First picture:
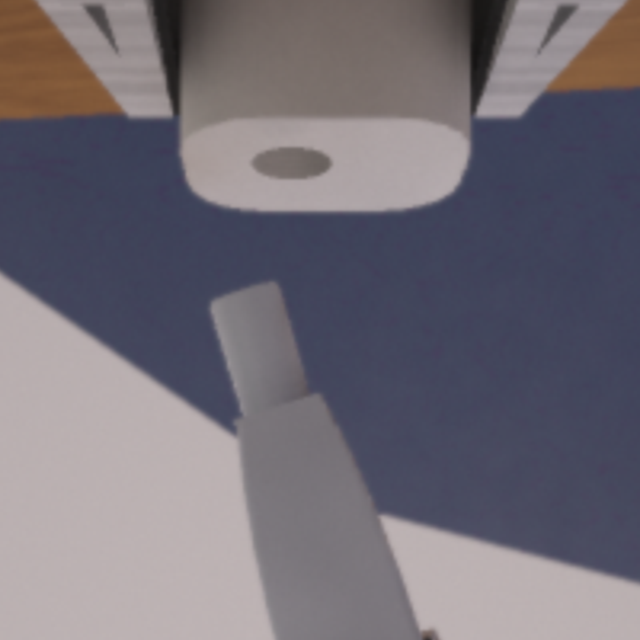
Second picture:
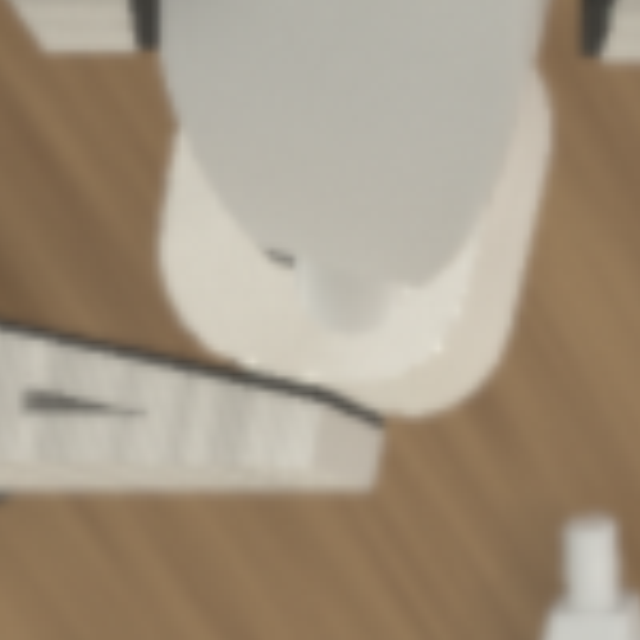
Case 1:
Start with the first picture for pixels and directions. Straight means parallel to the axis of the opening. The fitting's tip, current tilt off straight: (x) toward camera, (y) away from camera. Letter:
x
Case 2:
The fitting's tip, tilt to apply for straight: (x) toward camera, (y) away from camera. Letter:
y
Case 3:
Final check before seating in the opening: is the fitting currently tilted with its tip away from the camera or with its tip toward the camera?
It is tilted with its tip 11° toward the camera.
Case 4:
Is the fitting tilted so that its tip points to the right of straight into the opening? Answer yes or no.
no
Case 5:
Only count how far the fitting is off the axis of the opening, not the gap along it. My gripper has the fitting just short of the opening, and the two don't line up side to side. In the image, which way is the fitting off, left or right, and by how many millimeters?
Left, 4.7 mm
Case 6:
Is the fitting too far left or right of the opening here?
left
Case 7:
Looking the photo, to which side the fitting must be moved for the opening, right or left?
Right
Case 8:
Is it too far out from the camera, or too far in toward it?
Too far out from the camera, 7.0 mm.
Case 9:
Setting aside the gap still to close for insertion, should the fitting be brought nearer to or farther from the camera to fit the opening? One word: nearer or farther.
nearer
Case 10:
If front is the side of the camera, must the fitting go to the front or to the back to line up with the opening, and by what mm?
To the front, 7.0 mm.
